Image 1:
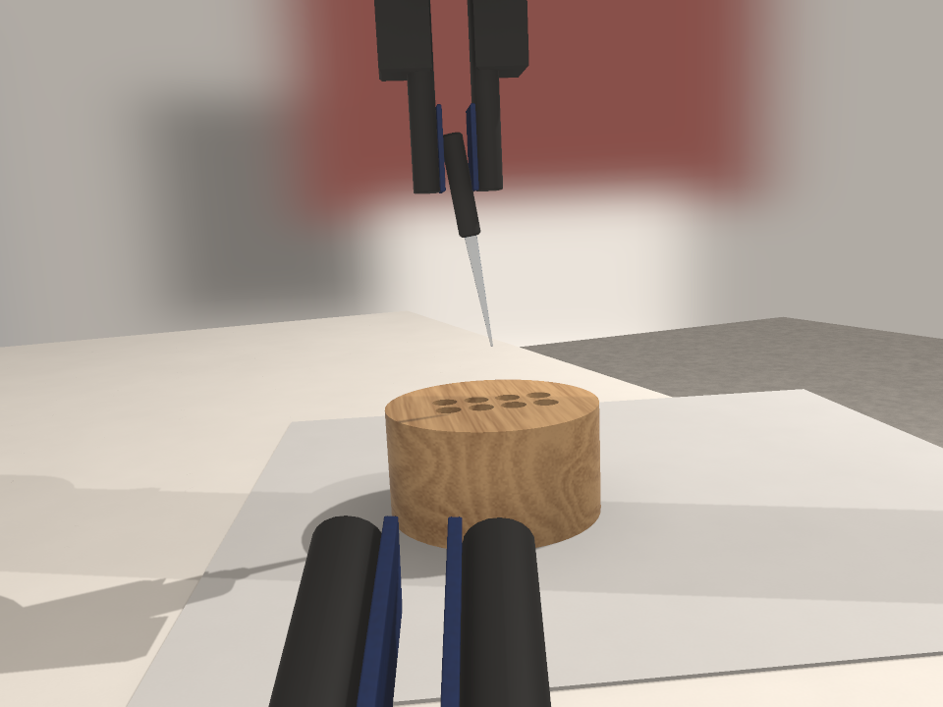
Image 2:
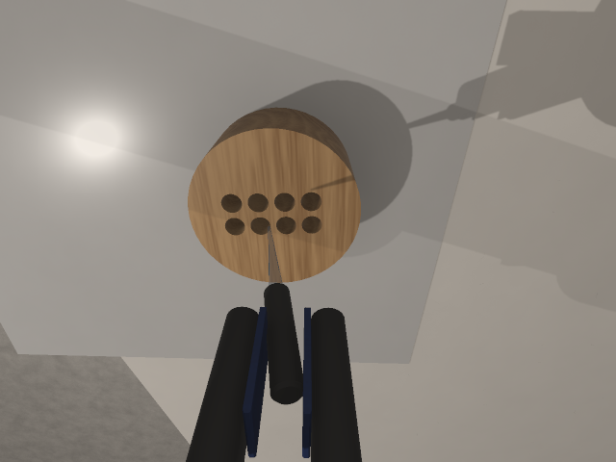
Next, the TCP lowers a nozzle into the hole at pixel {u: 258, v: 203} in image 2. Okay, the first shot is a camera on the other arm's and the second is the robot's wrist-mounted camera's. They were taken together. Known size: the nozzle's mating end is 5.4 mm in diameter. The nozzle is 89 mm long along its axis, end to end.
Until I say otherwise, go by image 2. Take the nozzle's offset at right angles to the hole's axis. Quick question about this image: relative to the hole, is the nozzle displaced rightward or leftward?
It's displaced rightward.
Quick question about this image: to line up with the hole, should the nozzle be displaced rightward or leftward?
It should be displaced leftward.
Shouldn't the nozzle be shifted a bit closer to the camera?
No
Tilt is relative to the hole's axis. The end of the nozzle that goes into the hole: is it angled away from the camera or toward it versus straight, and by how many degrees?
Away from the camera, 3°
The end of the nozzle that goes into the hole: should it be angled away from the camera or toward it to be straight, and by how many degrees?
Toward the camera, 3°
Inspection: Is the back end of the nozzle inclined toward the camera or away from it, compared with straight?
The back end is inclined 3° toward the camera.
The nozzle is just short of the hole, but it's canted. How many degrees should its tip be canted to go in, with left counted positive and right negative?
-8°
